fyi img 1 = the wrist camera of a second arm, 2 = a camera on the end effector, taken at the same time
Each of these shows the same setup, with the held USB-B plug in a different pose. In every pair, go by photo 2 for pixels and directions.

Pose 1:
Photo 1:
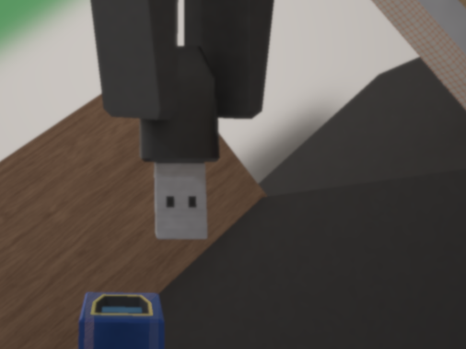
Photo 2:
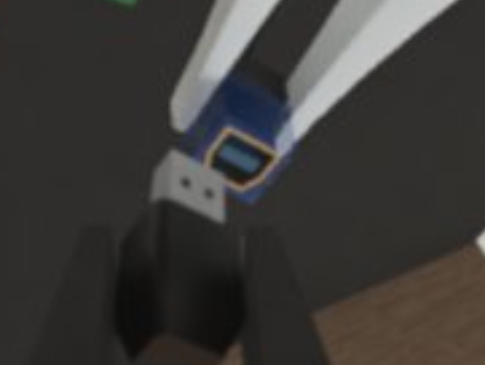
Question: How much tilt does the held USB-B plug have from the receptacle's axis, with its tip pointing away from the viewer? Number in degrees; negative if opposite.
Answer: -2
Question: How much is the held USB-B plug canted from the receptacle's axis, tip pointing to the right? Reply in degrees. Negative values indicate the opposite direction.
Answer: 0
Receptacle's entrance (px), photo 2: x=238, y=161
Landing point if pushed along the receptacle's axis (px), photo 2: x=185, y=133
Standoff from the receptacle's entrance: 11.0 mm

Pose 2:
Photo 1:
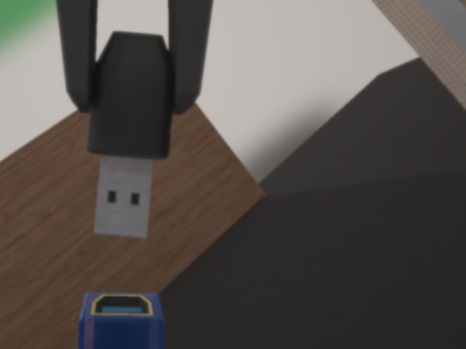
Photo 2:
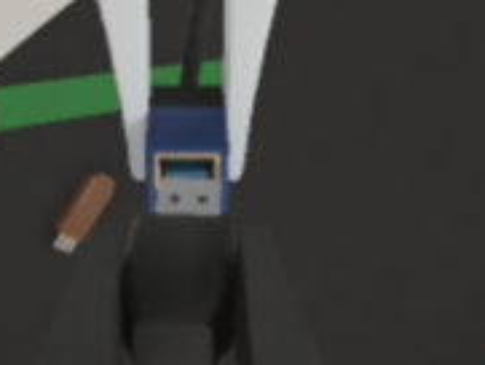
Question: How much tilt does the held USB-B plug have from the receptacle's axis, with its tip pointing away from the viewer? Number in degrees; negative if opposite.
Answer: 2
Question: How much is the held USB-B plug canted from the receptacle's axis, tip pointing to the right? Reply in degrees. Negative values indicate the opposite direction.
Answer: 4
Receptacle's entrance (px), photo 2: x=187, y=180
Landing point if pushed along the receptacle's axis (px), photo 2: x=190, y=158
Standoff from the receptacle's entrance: 12.3 mm

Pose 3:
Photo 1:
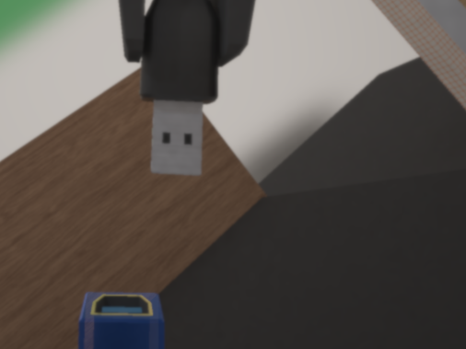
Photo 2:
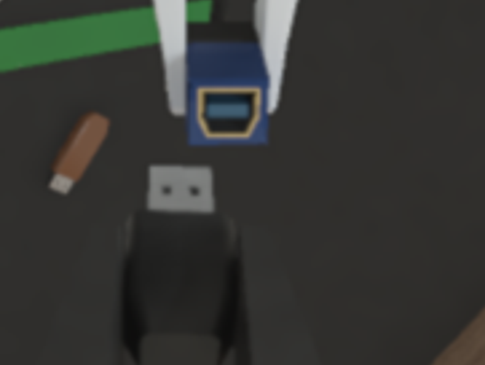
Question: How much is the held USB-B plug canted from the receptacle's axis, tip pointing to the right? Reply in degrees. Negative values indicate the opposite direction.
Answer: 2
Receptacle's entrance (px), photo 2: x=228, y=113
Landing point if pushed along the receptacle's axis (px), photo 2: x=174, y=110
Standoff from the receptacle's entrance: 21.1 mm
